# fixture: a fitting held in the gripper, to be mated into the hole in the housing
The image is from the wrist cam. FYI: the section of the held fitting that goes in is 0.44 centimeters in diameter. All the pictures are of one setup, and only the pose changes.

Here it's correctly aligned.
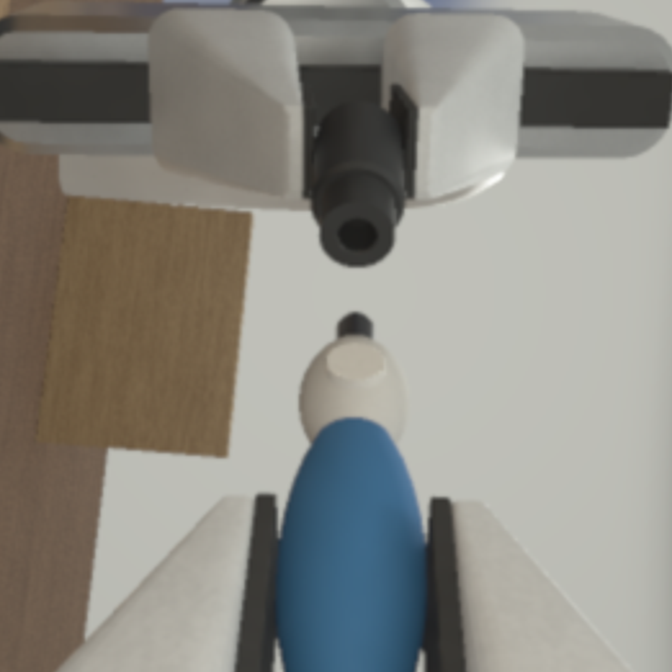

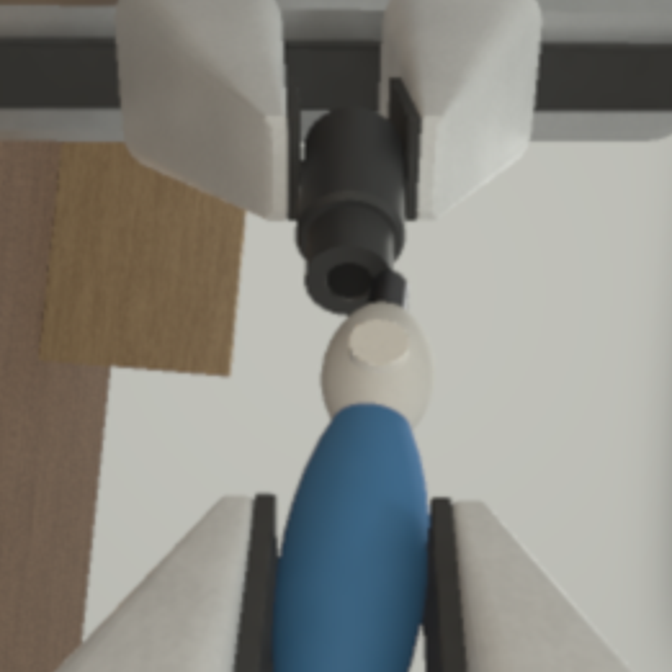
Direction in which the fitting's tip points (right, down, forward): [0.11, -0.71, 0.70]

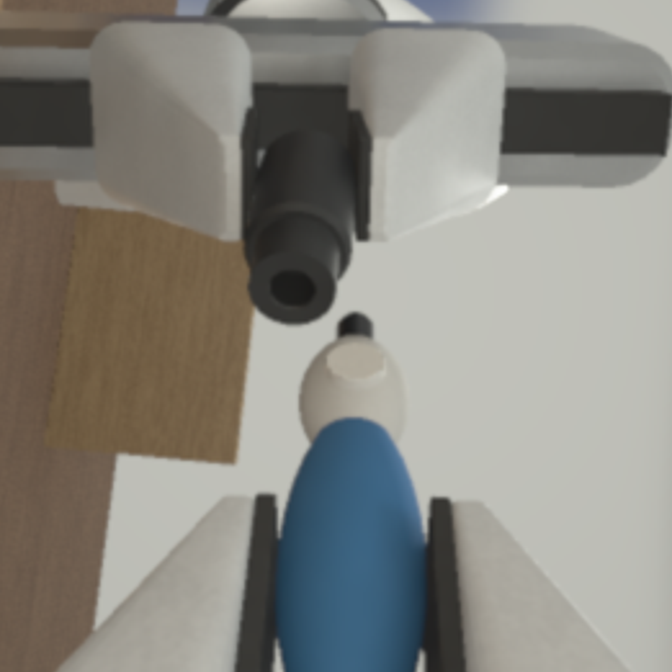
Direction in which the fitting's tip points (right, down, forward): [0.00, -0.57, 0.82]

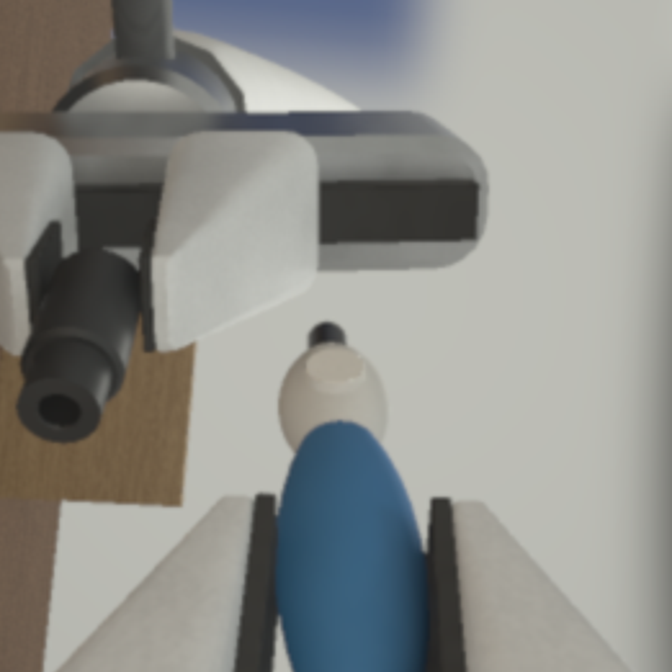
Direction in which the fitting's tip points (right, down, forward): [-0.09, -0.54, 0.84]
